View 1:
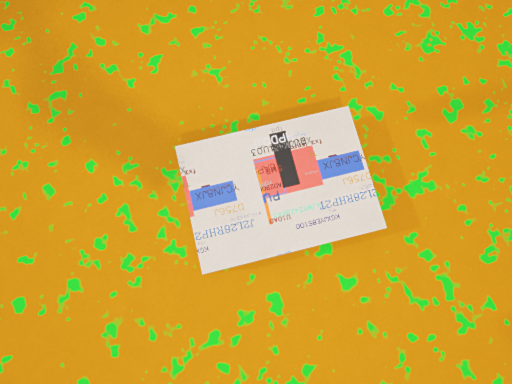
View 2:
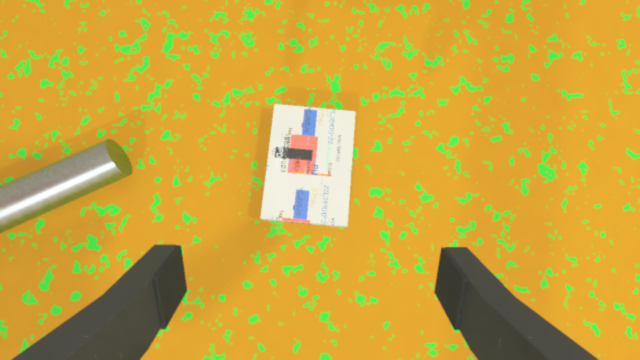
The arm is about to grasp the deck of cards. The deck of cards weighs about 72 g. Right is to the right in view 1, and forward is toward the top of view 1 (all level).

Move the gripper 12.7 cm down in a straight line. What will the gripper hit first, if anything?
The table
